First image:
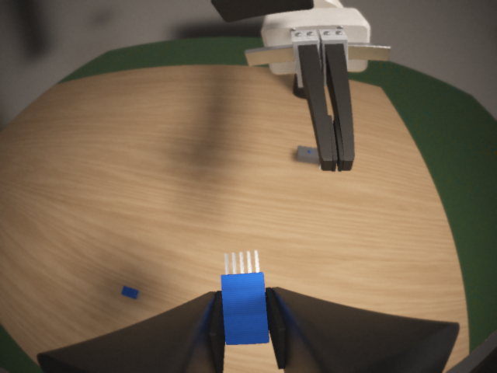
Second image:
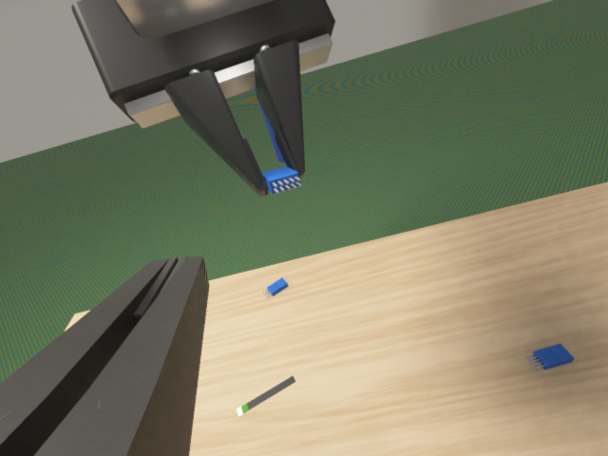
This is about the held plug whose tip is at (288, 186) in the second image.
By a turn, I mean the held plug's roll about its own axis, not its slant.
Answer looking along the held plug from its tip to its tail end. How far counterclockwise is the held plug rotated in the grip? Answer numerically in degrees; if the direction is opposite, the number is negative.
-6.8
